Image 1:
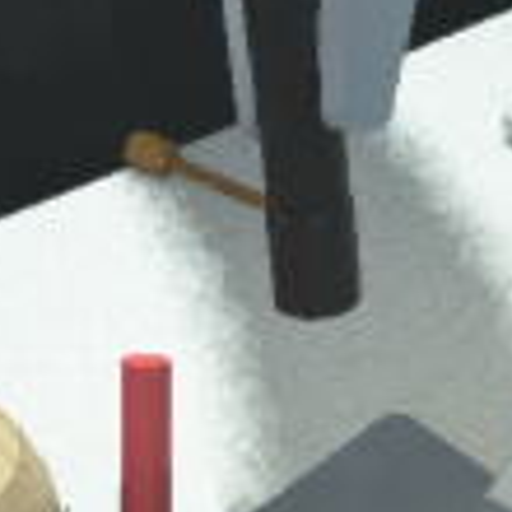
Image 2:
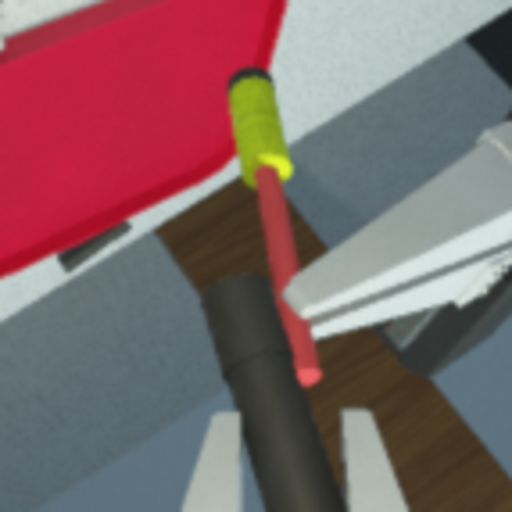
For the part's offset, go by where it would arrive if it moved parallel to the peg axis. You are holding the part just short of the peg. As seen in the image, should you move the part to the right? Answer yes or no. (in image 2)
Yes

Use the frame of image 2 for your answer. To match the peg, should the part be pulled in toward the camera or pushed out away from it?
Pushed out

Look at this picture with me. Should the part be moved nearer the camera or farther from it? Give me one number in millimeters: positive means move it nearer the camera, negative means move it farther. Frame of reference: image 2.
-32.7 mm

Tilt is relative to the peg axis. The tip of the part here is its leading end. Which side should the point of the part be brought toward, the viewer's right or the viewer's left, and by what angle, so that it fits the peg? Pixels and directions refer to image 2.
The viewer's right, 8°

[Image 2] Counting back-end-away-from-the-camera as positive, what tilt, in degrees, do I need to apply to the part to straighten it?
-13 degrees
